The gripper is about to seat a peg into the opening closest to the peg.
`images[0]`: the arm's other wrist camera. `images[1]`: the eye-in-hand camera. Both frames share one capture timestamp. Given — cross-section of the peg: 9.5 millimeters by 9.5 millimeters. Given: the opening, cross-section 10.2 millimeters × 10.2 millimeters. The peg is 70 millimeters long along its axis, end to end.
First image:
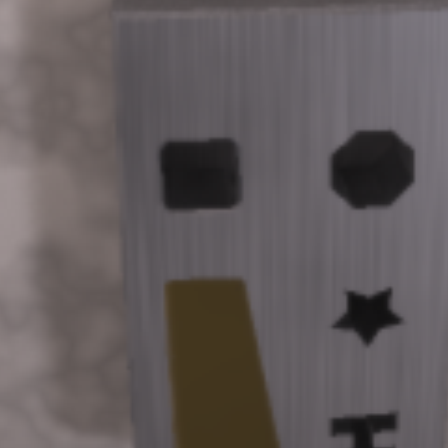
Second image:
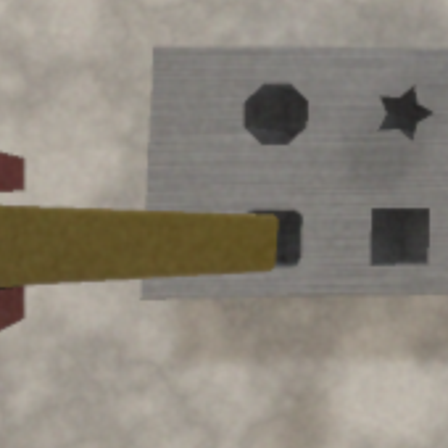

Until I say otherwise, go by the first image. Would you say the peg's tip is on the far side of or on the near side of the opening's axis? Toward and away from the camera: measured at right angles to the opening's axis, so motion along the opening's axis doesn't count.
Far side
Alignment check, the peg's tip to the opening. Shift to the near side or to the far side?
Near side
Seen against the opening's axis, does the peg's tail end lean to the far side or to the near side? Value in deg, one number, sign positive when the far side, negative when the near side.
0
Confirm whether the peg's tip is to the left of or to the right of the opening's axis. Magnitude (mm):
0.7 mm left
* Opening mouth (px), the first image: (200,177)
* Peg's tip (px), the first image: (205,312)
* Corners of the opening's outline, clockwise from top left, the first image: (160,143), (238,141), (238,210), (162,212)
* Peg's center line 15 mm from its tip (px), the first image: (215,381)
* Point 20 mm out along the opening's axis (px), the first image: (205,245)
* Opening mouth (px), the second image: (270,238)
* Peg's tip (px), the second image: (246,243)
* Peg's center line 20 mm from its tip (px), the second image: (168,244)
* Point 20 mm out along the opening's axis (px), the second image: (204,241)
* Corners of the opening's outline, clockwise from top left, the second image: (243,211), (300,210), (298,265), (240,266)
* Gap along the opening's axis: 22.2 mm
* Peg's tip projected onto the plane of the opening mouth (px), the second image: (316,239)
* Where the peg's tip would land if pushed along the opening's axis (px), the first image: (199,230)
